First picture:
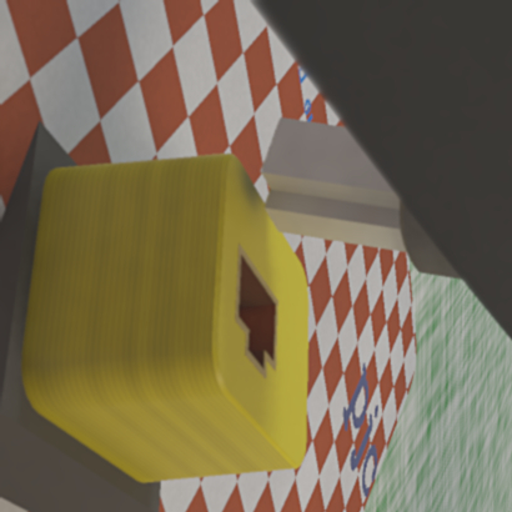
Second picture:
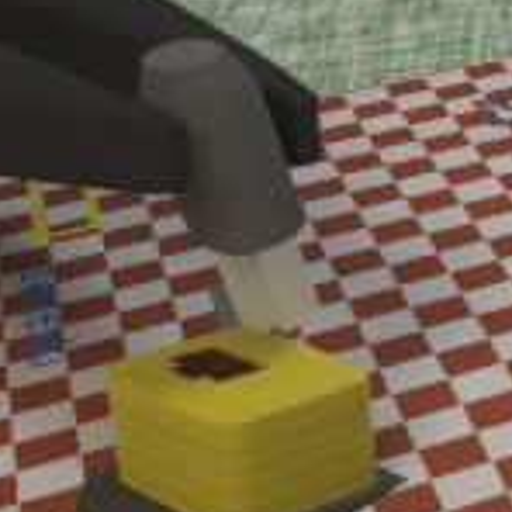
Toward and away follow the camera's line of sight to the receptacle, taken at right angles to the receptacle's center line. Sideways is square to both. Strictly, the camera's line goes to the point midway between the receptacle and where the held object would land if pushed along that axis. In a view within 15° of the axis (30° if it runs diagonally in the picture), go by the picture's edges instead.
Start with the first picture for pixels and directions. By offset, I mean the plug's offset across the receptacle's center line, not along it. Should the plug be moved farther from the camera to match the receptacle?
No
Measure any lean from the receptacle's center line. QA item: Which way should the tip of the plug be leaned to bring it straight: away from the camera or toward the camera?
The tip should be leaned 8° toward the camera.
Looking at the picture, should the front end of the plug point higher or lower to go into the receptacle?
lower
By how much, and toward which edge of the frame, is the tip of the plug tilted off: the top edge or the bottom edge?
14° toward the top edge
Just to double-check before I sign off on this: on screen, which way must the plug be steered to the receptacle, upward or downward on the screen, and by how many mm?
Downward, 13.7 mm
